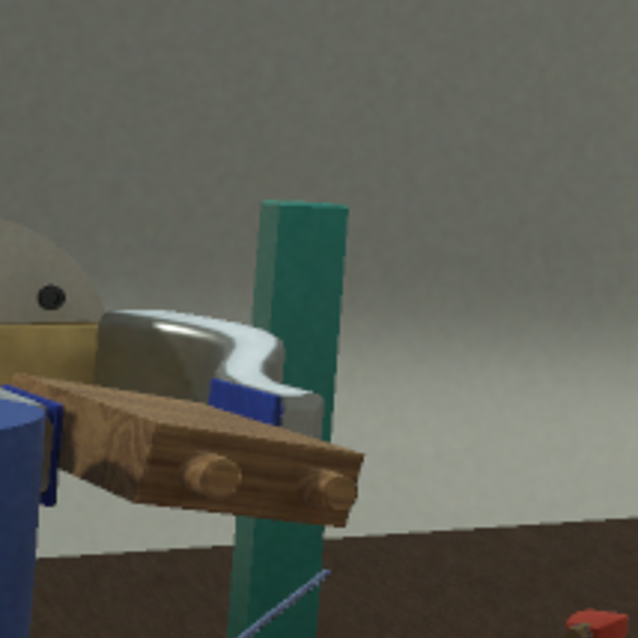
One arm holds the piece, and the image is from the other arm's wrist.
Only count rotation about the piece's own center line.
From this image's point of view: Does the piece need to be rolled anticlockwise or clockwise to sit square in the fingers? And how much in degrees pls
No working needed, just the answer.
anticlockwise, 11°
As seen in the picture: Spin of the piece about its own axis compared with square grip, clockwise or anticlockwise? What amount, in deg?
clockwise, 11°
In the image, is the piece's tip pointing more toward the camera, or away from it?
toward
